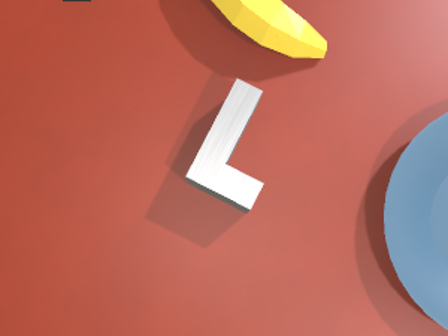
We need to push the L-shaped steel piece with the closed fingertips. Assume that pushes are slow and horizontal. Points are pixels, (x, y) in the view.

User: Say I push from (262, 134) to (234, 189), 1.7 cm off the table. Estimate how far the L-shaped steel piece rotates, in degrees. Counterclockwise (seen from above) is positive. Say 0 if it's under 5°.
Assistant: -17
